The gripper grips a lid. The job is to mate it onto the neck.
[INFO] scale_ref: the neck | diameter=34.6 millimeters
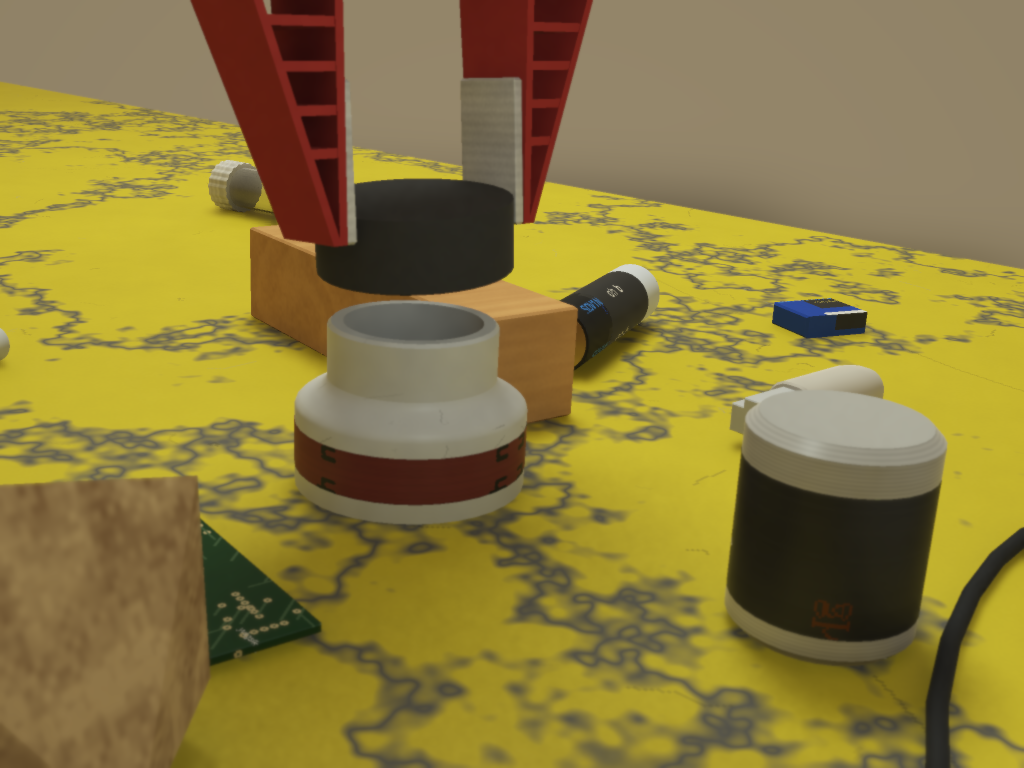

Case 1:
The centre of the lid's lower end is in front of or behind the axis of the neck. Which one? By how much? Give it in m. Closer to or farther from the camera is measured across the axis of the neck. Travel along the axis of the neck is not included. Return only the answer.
0.0011 m behind
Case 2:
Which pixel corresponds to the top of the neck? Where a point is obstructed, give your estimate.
(414, 320)
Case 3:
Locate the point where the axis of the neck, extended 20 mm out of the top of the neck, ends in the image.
(416, 222)
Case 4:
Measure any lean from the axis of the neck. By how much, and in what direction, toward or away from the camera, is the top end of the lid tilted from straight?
3° toward the camera
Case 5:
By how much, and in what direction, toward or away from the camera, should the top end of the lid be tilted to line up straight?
3° away from the camera
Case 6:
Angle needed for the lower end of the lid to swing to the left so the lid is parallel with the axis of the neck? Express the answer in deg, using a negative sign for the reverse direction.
3
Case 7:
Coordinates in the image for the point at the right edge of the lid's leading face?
(513, 265)
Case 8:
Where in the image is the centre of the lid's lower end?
(415, 267)
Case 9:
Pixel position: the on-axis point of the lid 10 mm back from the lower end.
(414, 218)
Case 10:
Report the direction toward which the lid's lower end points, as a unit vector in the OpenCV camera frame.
[0.00, 0.94, 0.35]
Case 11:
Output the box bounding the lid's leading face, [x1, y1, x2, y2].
[316, 243, 513, 296]
